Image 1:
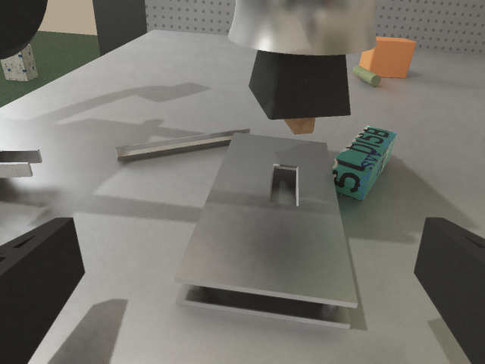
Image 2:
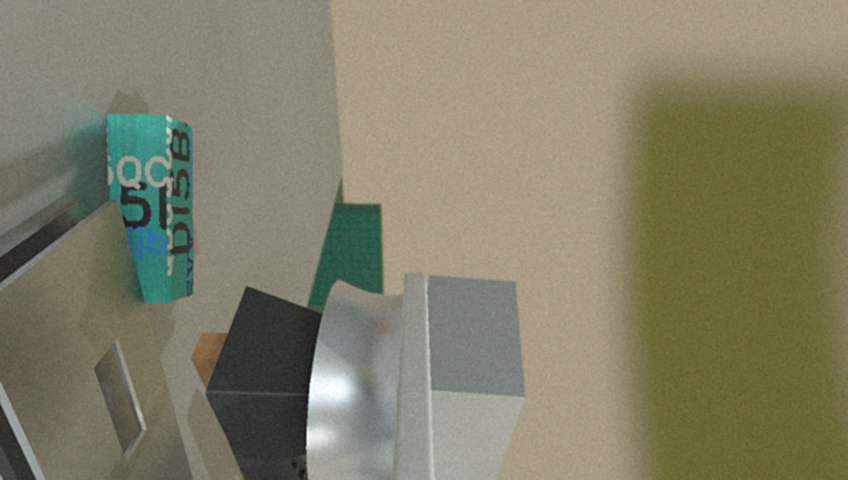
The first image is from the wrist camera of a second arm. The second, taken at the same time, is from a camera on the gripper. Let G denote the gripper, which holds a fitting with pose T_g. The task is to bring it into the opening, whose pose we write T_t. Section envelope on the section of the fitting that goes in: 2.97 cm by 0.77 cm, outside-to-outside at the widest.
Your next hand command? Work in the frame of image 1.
Swing the fitting's rear end 3° to the right and 2° further from the camera, pivoting on its leading end. Turn it 17° clockwise, as seen from its rear end. Move the fitting 9.4 mm nearer to the camera. Then guide it straight in.

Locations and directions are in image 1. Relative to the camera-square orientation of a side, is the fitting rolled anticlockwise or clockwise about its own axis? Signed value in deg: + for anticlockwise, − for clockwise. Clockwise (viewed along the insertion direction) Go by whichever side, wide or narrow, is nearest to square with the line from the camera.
+19

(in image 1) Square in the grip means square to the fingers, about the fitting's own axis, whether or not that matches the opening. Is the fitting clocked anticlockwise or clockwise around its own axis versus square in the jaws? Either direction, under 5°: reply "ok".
anticlockwise
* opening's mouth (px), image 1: (284, 182)
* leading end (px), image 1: (292, 120)
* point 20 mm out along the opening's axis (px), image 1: (290, 140)
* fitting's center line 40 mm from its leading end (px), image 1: (302, 14)
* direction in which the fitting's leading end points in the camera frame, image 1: [-0.02, 0.84, 0.54]
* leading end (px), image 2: (210, 376)
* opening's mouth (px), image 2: (122, 401)
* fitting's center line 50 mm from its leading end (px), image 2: (398, 390)
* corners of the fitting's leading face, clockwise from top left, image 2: (201, 333), (226, 390), (217, 414), (190, 358)
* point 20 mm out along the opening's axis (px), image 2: (196, 402)
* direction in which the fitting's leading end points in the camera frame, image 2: [-1.00, -0.07, 0.01]
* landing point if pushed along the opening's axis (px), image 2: (113, 375)
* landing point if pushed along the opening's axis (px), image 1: (285, 172)

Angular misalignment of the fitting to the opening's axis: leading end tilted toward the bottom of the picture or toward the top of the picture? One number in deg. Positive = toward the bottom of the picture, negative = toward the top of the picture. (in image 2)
-4

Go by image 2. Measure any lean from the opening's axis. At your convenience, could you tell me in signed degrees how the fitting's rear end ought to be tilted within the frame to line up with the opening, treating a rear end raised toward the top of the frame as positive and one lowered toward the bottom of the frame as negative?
+4°
